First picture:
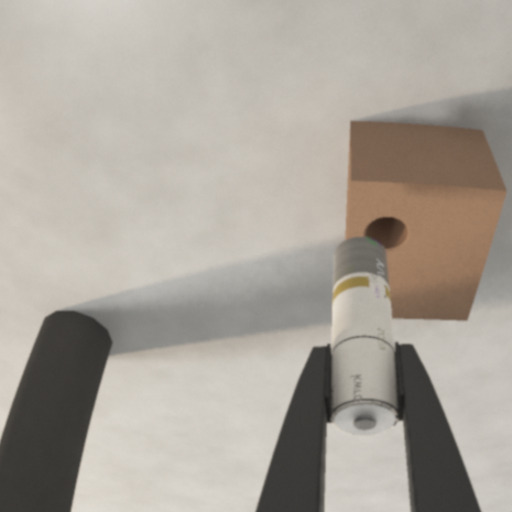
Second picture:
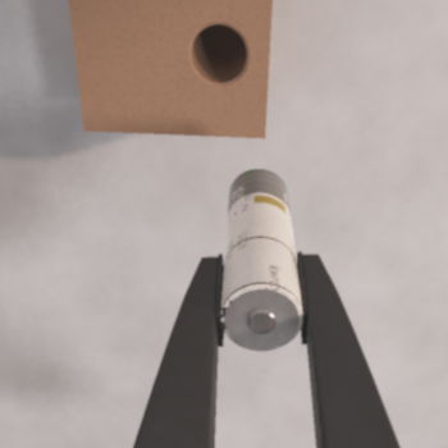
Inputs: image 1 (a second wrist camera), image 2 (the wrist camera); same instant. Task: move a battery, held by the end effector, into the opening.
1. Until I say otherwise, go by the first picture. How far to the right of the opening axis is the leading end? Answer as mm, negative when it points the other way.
-11
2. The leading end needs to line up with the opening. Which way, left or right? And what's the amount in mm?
Right, 11 mm
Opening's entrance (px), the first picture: (386,234)
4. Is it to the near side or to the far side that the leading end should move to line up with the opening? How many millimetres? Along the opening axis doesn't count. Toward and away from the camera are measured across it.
Far side, 31 mm
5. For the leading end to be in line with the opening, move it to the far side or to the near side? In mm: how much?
Far side, 31 mm
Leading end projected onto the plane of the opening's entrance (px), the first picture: (358,178)
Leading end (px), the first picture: (360,255)
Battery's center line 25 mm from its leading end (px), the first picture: (361,309)
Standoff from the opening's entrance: 48 mm
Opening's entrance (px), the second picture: (219,55)
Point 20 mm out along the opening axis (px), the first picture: (389,264)
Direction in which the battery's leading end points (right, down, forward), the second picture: [-0.01, -0.57, 0.82]
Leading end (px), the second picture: (258,196)
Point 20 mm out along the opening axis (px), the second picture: (216,69)
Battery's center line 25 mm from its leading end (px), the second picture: (259,234)
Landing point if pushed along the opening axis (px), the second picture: (256,141)
